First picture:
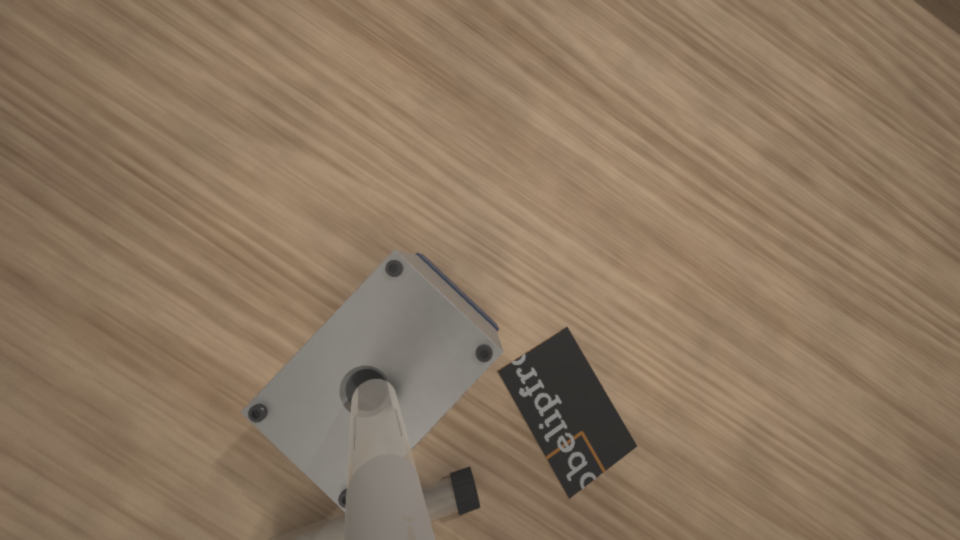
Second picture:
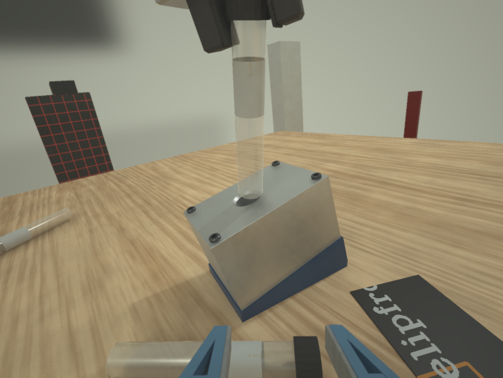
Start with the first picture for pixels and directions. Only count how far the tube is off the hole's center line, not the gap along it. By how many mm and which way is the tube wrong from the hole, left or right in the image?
5 mm right
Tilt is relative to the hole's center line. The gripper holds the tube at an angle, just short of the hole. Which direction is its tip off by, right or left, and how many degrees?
Left, 19 degrees
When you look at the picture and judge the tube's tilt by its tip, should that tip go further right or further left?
The tip should go further right.
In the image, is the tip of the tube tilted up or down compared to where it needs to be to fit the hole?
up
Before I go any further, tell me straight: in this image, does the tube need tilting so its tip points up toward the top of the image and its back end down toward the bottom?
No
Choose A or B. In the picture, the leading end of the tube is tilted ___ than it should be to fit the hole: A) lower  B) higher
B
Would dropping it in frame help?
No
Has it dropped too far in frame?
Yes
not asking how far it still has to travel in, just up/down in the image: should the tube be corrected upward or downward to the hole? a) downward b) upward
b
